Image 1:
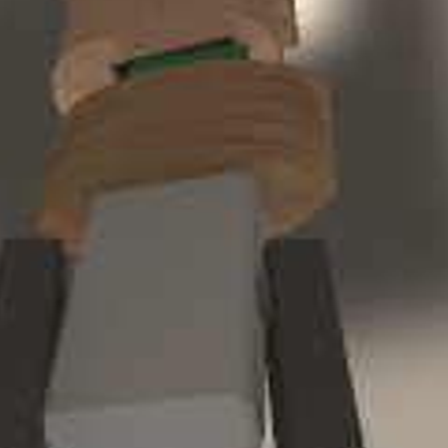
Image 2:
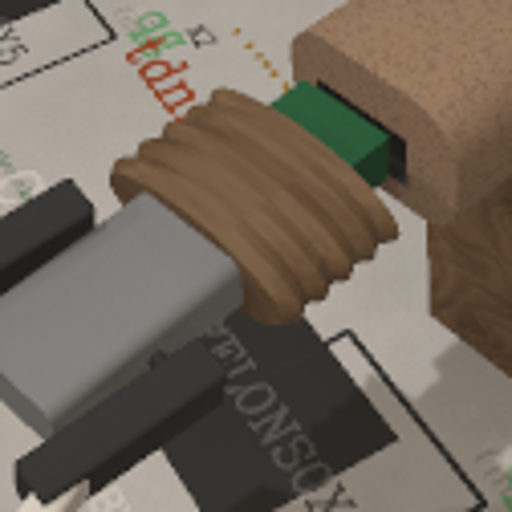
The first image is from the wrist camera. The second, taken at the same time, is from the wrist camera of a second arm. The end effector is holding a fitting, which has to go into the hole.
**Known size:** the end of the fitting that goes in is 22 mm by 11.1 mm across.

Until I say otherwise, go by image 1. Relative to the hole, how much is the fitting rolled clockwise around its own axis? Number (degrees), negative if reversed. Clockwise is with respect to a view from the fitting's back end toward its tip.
+2
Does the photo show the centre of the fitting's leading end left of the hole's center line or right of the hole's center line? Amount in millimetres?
Right, 2.9 mm
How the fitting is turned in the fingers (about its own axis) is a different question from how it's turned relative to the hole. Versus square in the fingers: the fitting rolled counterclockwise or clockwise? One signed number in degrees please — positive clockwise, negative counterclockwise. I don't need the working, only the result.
-15
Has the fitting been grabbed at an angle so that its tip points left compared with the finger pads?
No
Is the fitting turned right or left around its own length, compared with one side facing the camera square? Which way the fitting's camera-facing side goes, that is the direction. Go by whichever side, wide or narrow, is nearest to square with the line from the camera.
Left
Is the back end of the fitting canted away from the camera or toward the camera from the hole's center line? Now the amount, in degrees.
Away, 1°
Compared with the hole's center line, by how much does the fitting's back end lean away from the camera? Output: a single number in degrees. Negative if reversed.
+1
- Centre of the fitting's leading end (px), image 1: [196, 76]
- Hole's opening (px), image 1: [180, 79]
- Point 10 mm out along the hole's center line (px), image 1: [178, 108]
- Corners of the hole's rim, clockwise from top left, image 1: [114, 67], [230, 40], [245, 90], [133, 115]
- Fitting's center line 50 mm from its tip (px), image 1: [173, 262]
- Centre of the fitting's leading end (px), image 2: [347, 127]
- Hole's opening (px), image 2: [361, 132]
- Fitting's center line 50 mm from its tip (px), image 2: [144, 284]
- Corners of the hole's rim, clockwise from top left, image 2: [319, 82], [403, 141], [405, 184], [323, 125]
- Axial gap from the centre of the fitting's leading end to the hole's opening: 0.6 mm
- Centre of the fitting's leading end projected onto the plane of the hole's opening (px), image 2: [350, 125]
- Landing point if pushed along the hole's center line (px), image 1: [196, 74]
